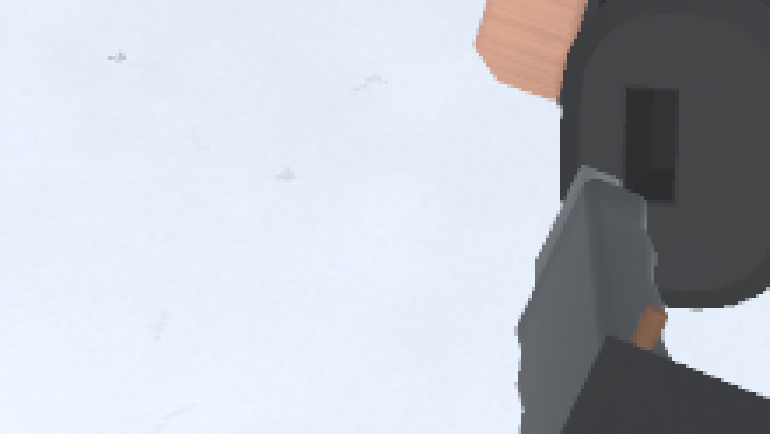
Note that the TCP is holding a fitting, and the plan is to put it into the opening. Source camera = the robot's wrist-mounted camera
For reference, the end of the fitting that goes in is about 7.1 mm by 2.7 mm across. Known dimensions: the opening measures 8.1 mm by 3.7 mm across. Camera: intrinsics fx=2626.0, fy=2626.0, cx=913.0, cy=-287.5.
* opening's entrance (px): [649, 146]
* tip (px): [577, 219]
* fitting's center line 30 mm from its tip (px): [594, 408]
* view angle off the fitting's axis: 19°
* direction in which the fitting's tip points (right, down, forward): [-0.15, -0.15, 0.98]
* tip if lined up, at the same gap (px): [576, 220]
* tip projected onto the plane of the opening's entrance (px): [650, 145]

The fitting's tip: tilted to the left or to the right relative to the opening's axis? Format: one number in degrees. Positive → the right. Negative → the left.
-17

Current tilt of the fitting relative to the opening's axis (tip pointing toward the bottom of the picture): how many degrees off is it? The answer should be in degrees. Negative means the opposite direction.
-4

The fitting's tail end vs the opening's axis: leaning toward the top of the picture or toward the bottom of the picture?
down

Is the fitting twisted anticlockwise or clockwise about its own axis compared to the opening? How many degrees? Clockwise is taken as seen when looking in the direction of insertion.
clockwise, 24°

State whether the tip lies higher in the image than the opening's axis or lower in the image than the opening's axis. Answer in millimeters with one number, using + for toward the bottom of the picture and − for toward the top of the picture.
-0.1
